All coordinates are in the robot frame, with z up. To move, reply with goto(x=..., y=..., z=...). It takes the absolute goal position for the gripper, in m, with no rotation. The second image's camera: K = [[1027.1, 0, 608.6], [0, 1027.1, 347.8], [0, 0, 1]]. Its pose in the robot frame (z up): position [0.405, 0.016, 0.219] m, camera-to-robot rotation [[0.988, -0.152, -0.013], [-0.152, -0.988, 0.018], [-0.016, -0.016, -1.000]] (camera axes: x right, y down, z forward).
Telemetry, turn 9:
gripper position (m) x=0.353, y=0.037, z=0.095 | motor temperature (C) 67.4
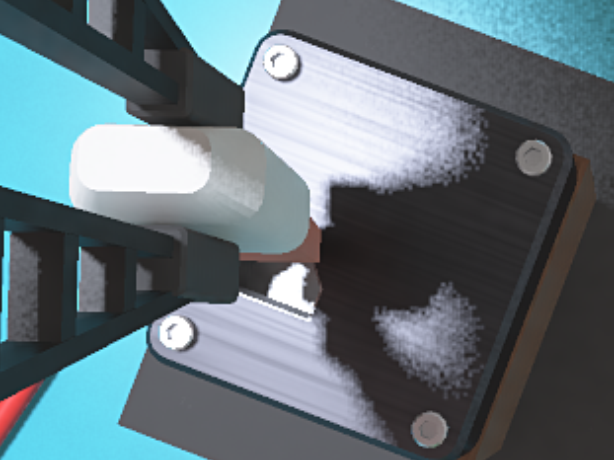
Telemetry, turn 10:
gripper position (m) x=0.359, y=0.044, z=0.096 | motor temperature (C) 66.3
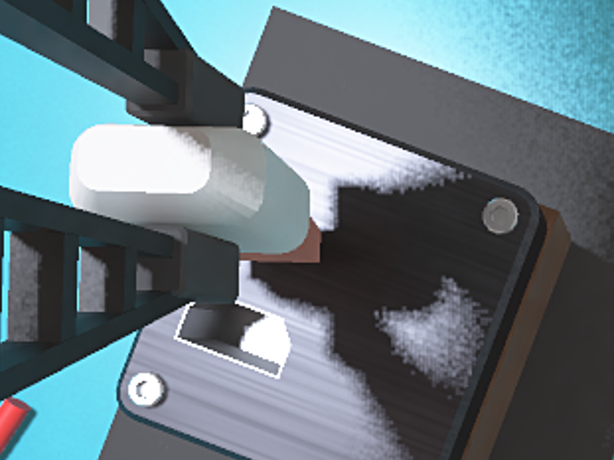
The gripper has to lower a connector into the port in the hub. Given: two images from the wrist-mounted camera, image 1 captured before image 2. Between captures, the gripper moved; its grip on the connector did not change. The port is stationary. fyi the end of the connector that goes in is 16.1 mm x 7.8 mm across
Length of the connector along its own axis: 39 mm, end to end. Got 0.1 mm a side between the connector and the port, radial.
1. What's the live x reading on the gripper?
0.359

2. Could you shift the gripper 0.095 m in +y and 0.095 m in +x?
goto(x=0.454, y=0.139, z=0.096)
